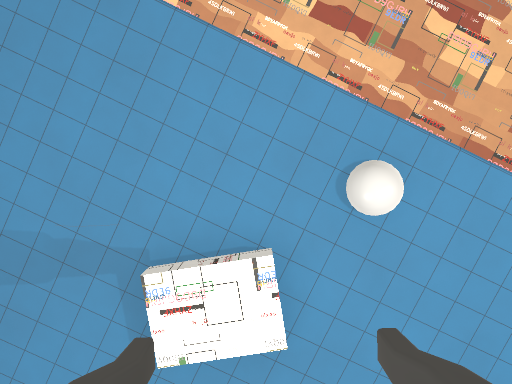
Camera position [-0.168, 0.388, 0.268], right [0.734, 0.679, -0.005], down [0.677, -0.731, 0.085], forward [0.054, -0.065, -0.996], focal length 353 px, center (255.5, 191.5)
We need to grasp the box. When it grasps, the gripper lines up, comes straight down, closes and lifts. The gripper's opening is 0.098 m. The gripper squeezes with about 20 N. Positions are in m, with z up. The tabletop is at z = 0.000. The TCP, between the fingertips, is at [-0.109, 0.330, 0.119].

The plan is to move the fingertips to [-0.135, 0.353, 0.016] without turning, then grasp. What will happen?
The fingers miss it, and close on air.

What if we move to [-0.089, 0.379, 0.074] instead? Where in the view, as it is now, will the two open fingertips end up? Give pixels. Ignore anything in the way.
[262, 272] and [436, 265]

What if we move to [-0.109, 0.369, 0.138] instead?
[207, 309] and [464, 299]

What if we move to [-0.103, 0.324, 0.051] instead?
[187, 308] and [341, 302]
